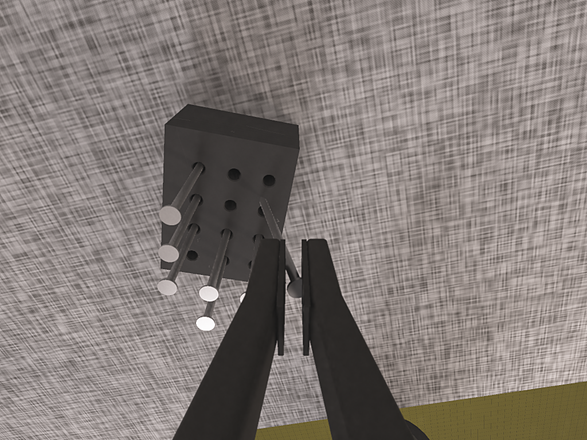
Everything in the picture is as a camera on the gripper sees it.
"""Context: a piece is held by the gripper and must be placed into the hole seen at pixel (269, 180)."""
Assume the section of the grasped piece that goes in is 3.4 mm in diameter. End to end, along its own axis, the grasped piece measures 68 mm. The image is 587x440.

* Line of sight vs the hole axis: 23°
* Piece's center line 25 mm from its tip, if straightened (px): (256, 223)

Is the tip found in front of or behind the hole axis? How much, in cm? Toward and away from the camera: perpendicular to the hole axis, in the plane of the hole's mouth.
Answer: Behind, 0.9 cm
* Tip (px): (261, 196)
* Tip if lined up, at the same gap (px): (268, 181)
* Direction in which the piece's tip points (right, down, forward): [-0.25, -0.47, 0.85]
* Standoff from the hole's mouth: 0.0 cm
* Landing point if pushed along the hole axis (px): (261, 196)
